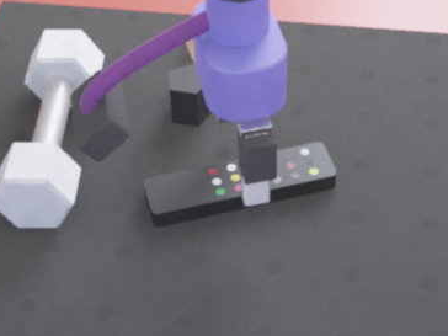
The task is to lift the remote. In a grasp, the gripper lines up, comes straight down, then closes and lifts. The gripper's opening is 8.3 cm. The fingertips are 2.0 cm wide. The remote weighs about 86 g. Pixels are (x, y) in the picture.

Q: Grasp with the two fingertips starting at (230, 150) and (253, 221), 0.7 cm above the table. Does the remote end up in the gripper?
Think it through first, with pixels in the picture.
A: Way in: clear.
The fingers overlap it by 1.0 cm from their tips.
Width at the pads: 4.1 cm
Once gripped, the pads press on it head-on.
Weight: about 86 g
Center of mass: (240, 183), 0.1 cm horizontally from the middle of where it's gripped
The pads can hold that.
Answer: Yes.
